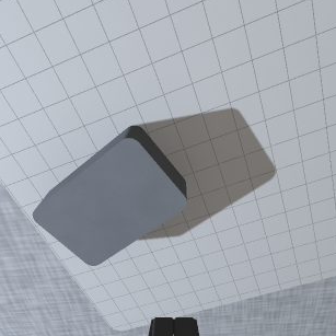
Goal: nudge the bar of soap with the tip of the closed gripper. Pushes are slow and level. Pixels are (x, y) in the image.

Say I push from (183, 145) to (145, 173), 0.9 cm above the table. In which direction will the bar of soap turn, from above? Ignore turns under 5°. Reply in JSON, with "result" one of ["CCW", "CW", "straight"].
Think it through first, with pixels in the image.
In the image, it goes mostly left.
The center of mass is at (112, 200).
The push's line passes through the center of mass.
Pushing left, through the center of mass, slides it with almost no turn.
Answer: {"result": "straight"}
